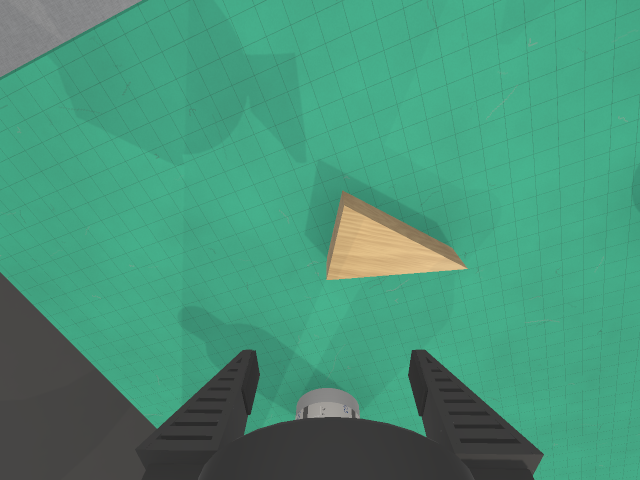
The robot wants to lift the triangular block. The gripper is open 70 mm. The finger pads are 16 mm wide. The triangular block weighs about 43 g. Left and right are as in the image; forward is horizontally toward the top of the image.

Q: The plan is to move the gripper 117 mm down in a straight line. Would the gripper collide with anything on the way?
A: Yes
